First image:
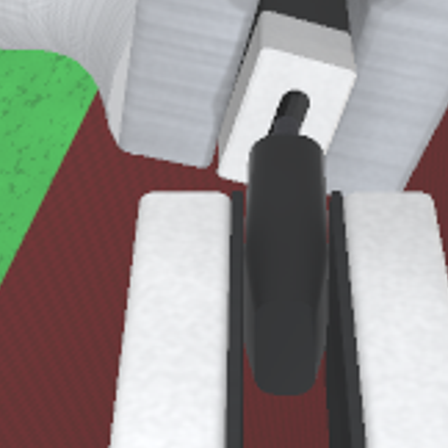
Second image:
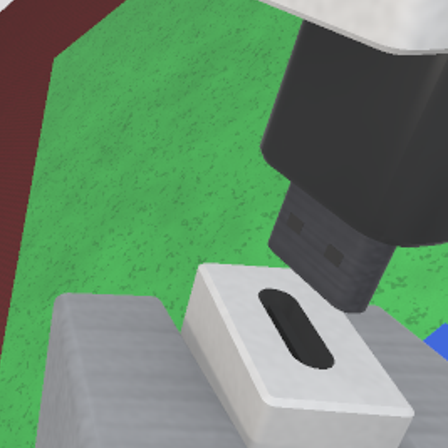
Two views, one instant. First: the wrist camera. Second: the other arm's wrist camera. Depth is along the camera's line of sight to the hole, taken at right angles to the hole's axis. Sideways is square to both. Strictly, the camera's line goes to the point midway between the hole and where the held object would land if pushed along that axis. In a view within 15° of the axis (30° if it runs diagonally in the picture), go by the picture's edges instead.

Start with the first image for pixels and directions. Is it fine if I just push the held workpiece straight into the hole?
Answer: Not yet. Turn the held workpiece 17° clockwise, as seen from its rear end. Then guide it straight in.
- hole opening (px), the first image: (285, 127)
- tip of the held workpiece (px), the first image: (286, 152)
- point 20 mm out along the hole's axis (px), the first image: (290, 253)
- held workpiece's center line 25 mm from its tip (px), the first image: (285, 319)
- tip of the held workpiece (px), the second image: (312, 276)
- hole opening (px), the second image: (294, 325)
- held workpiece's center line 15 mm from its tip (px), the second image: (397, 78)
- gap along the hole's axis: 4.5 mm
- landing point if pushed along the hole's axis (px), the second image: (294, 325)
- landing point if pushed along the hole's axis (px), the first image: (285, 127)
